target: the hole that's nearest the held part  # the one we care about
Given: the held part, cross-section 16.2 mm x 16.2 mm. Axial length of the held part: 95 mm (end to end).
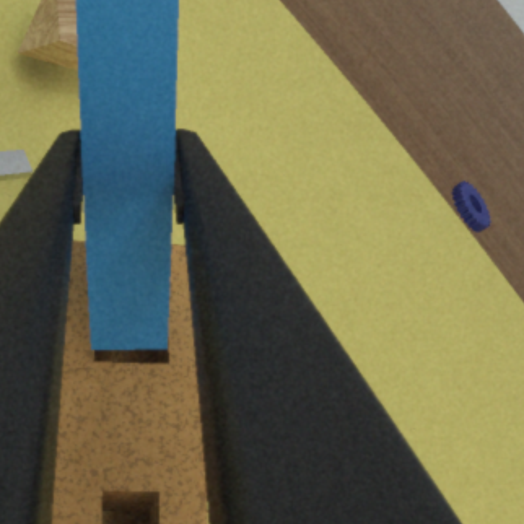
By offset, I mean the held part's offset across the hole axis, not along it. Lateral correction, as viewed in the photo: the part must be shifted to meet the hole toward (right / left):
Right
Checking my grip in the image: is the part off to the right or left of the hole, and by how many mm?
Left, 0.8 mm
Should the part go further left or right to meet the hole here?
right
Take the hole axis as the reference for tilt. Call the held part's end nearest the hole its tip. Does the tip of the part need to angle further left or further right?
Further left
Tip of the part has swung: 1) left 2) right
2
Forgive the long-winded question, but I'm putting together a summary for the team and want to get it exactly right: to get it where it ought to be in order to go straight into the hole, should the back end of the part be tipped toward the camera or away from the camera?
Toward
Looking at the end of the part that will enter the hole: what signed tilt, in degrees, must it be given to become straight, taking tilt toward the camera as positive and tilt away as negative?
-17.9°
